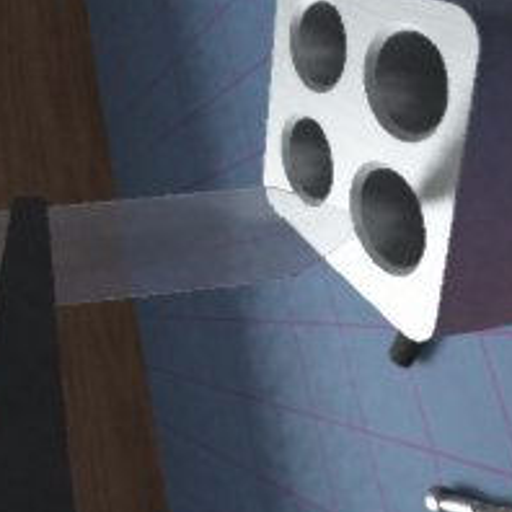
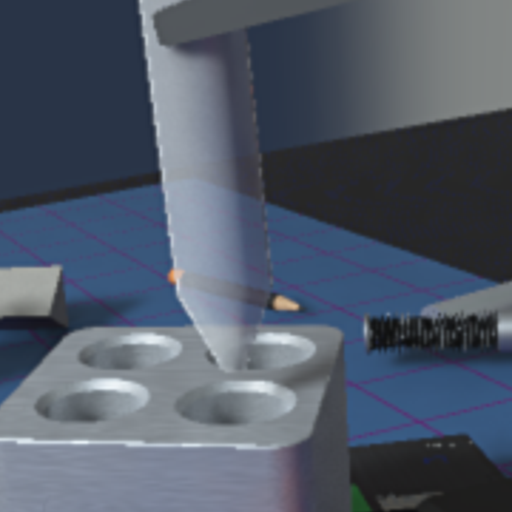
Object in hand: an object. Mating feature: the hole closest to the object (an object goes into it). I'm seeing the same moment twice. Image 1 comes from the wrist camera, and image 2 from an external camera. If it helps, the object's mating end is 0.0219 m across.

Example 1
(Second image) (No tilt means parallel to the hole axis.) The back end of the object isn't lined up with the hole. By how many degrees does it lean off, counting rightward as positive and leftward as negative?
-2°
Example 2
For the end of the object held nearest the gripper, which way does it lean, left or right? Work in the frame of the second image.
left
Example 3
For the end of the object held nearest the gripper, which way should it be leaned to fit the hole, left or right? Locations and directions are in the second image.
right
